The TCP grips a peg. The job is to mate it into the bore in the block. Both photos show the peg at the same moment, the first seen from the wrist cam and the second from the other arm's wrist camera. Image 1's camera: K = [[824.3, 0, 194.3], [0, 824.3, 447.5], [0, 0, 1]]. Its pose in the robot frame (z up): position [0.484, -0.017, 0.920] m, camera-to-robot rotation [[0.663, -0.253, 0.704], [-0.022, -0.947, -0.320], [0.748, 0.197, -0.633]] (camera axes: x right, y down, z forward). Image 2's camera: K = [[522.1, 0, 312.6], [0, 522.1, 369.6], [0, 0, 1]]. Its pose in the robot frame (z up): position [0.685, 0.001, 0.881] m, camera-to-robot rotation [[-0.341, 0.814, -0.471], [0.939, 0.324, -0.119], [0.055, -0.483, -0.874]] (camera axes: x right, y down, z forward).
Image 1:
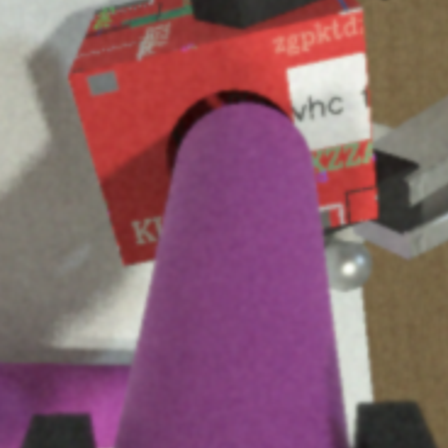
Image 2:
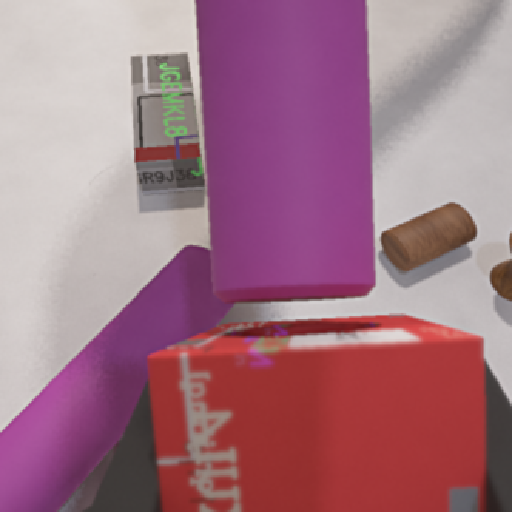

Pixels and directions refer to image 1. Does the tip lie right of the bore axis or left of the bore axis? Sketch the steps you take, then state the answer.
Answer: Tip at (244, 172), bore at (233, 160)
Gap along the axis ≈ 5.6 mm
Pushed straight in, it lands at (243, 162)
Its miss has a component of 9.5 px right
Scale that way ≈ 4.56 px/mm
Offset = 9.5 / 4.56 = 2.1 mm
=> right

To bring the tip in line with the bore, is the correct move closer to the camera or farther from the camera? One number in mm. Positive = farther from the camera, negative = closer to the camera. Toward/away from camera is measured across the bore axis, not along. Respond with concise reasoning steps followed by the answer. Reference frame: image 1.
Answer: Image 1: tip at (244, 172), bore at (233, 160)
Image 2: tip at (295, 299), bore at (302, 328)
Let g be the gap along the axis, d the offset away from image 1's camera, and s the offset to the right in image 1
s ≈ 2.1 mm
In image 1 it looks 2.5 mm out along the axis: 0.35 g + 0.94 d - 0.01 s = 2.5
In image 2 it looks 5.4 mm out along the axis: 1.0 g + 0.01 d - 0.08 s = 5.4
Solving: g = 5.6 mm, d = 0.6 mm
=> -0.6

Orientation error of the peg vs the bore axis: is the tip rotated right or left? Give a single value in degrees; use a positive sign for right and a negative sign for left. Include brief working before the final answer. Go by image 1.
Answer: Tip at (244, 172)
50 mm back along its center line: (239, 283)
If it were straight, that would be at (256, 283)
The difference has a component of 16.8 px left
At about 5.96 px/mm, that's 16.8 / 5.96 = 2.8 mm
Its tail end leans asin(2.8 / 50) = 3° that way, so its tip points right
=> 3
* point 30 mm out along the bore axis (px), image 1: (238, 217)
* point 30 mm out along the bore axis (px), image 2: (292, 161)
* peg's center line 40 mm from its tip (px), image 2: (284, 69)
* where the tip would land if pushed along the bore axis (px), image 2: (297, 329)
